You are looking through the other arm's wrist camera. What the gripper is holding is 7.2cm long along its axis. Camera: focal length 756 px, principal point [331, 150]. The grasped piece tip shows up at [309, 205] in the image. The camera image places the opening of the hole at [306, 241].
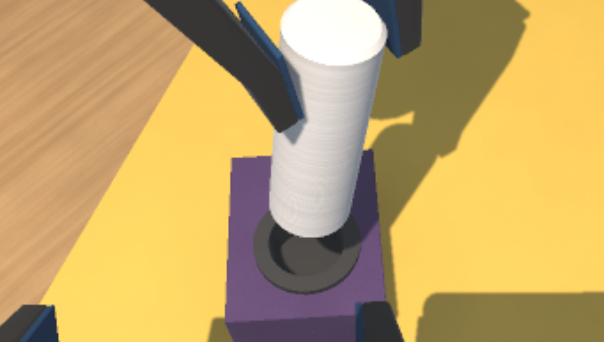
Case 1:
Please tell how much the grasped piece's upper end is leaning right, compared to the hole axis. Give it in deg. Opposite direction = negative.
+10
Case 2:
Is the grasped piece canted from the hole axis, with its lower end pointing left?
yes
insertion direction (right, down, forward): [0.05, 0.56, 0.83]
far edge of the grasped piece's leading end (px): [304, 177]
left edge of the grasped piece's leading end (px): [273, 208]
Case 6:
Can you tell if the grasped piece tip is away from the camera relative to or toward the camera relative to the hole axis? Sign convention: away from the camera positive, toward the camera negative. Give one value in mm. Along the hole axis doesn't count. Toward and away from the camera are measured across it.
-7.1
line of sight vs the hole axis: 28°
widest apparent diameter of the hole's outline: 76 px
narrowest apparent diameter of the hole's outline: 68 px
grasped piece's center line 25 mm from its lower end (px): [316, 153]
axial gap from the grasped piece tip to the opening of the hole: 35.6 mm
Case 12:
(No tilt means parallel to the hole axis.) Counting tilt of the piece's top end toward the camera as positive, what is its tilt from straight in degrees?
-4°
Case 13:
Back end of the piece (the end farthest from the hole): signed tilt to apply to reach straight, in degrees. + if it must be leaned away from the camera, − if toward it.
-4°
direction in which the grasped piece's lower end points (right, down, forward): [-0.10, 0.63, 0.77]
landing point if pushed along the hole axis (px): [317, 258]
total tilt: 10°
